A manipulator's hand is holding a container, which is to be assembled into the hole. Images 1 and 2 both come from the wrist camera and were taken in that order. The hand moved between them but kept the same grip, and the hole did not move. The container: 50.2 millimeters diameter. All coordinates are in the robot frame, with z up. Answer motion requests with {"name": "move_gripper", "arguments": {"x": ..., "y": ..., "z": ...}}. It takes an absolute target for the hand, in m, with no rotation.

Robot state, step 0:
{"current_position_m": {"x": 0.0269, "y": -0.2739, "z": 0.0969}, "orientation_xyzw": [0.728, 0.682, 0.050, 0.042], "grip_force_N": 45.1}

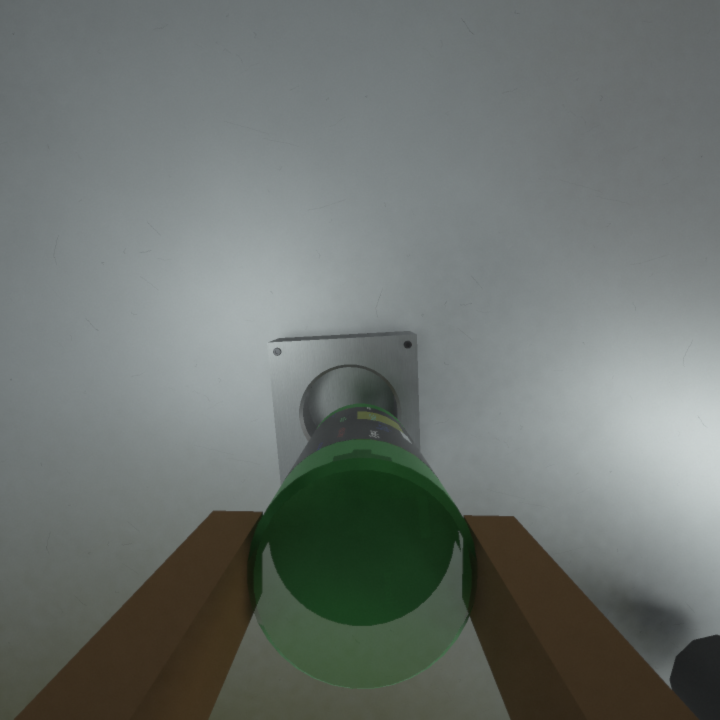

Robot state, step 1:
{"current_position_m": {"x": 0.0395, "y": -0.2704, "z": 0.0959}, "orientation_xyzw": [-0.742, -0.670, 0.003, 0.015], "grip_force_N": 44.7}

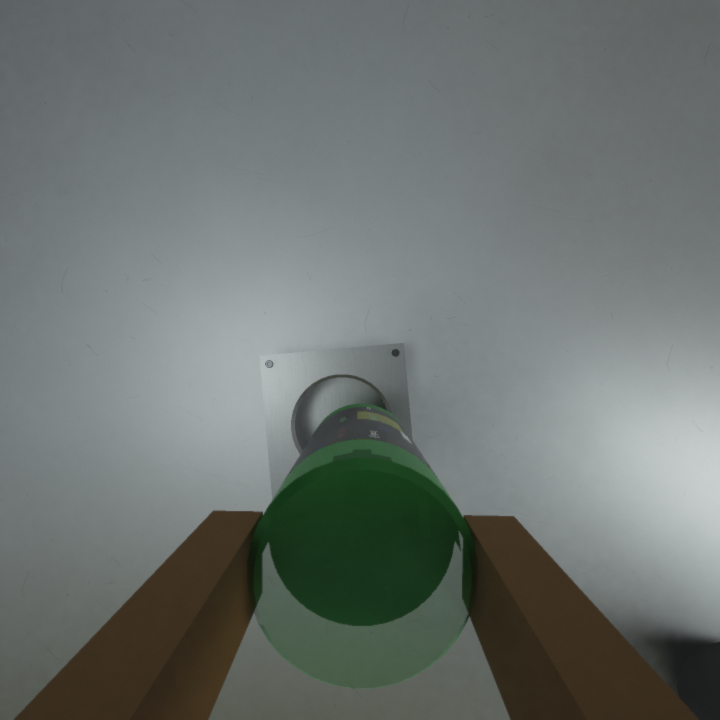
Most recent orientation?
[-0.742, -0.670, 0.003, 0.015]

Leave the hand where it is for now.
{"name": "move_gripper", "arguments": {"x": 0.0395, "y": -0.2704, "z": 0.0959}}
